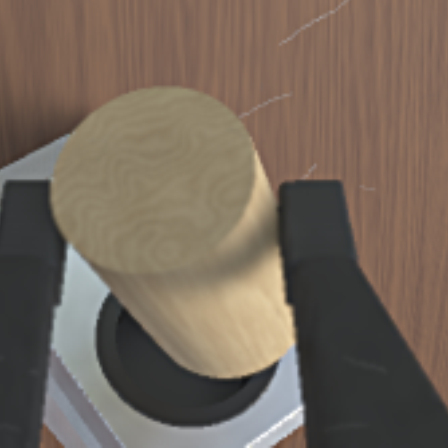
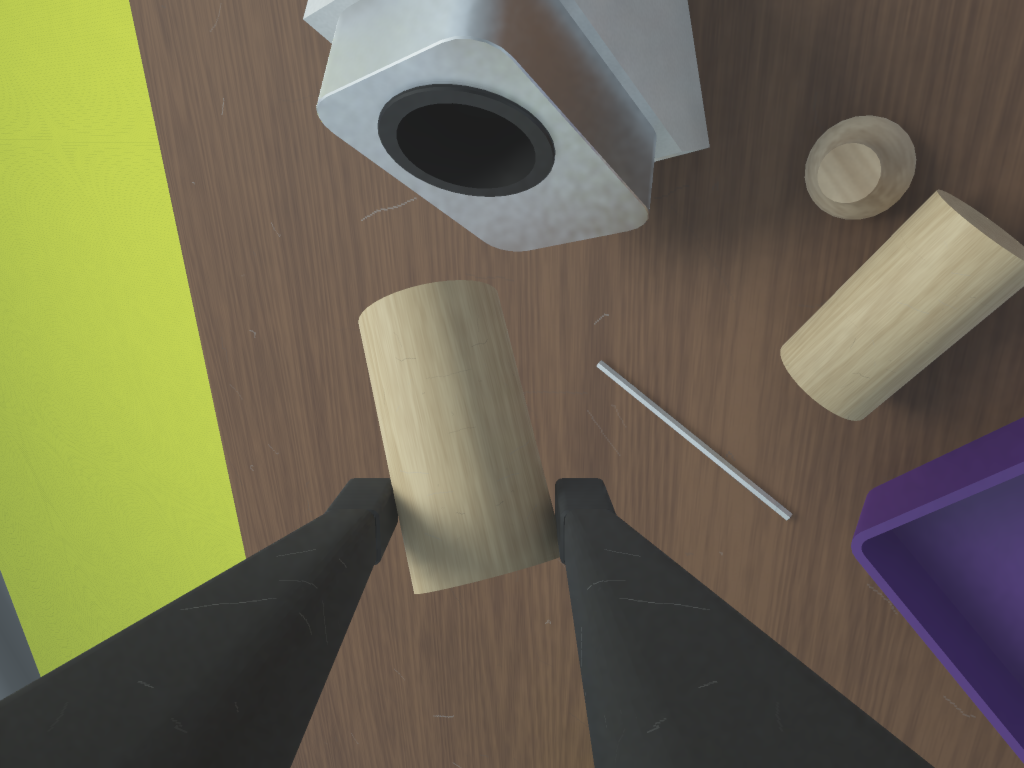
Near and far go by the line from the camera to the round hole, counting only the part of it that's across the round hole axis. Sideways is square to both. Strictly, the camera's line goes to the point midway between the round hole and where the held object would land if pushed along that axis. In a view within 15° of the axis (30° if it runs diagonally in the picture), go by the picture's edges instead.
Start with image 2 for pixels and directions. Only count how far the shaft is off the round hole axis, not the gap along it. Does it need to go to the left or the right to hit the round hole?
right
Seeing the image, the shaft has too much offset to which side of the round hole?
The left
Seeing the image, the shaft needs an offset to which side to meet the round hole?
The right
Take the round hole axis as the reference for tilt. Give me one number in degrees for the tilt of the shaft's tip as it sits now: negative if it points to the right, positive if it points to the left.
+22°
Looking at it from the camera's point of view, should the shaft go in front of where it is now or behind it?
behind
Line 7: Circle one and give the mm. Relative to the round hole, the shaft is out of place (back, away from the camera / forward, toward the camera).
Forward, toward the camera, 4 mm
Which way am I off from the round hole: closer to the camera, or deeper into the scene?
Closer to the camera.
